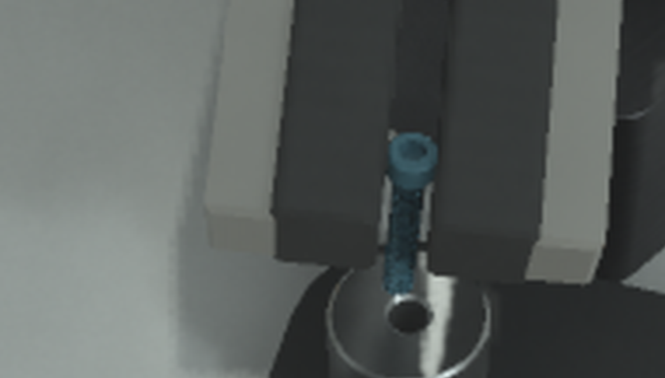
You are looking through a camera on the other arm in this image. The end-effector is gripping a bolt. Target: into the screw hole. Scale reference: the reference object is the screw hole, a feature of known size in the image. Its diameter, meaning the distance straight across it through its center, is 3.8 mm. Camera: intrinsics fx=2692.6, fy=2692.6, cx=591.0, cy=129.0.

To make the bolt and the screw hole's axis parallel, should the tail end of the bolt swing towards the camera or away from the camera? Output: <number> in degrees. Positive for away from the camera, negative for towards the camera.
-3.3
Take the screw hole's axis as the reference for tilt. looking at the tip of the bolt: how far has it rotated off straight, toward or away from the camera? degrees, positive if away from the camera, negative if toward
-3.3°
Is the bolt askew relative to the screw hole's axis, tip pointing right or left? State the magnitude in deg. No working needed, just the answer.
Left, 3.8°
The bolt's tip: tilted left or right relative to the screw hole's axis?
Left
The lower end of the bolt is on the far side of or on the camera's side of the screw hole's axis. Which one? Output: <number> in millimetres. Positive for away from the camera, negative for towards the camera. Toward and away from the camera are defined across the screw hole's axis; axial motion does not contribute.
0.2
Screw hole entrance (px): [408, 314]
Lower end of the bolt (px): [397, 283]
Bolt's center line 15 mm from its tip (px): [409, 181]
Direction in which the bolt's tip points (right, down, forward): [-0.12, 0.65, 0.75]
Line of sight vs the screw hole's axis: 33.4°
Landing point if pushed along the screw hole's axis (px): [397, 312]
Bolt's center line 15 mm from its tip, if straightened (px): [398, 188]
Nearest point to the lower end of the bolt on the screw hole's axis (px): [409, 285]
